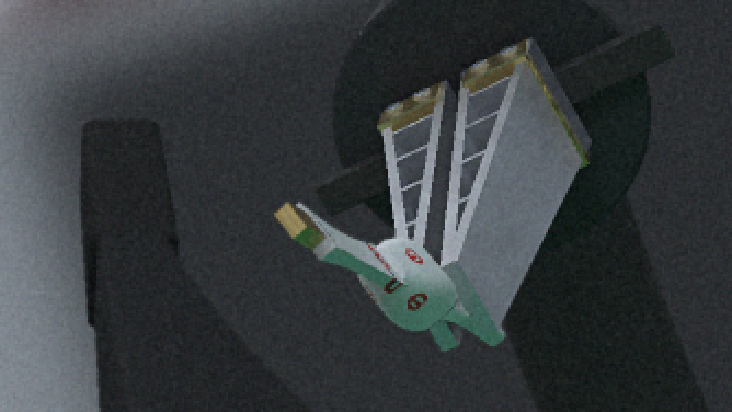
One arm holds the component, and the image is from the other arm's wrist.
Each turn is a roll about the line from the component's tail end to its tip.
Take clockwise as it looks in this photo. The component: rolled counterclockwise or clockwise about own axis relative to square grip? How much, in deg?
18.6° counterclockwise
